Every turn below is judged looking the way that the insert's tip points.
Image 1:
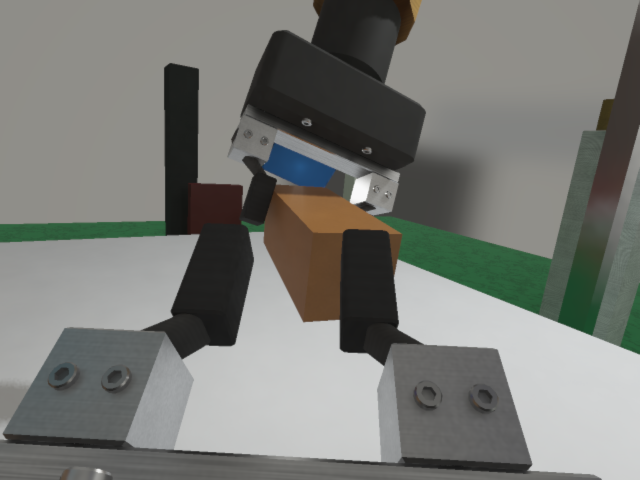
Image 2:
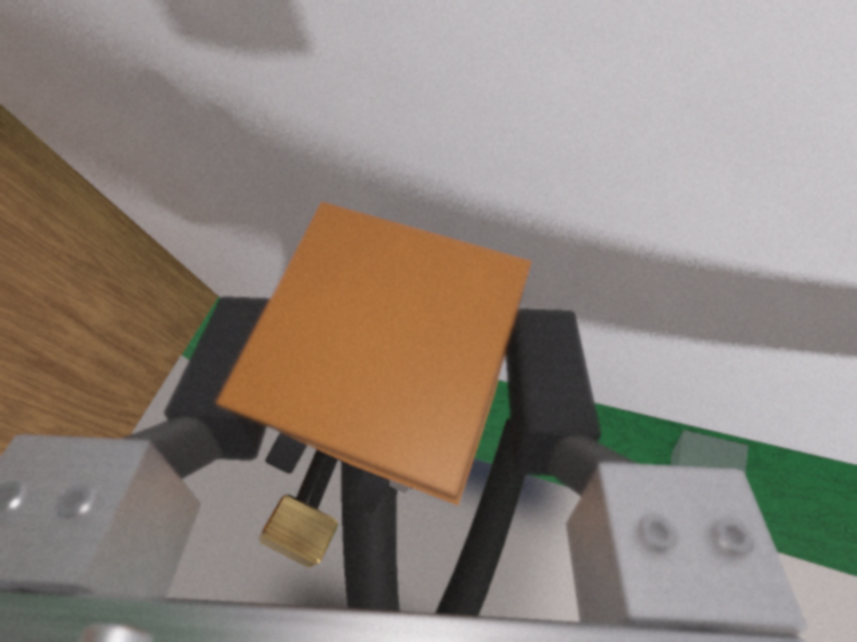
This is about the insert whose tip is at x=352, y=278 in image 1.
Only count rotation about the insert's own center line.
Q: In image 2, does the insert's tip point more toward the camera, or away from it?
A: Away
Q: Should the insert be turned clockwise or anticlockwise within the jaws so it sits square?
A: Anticlockwise
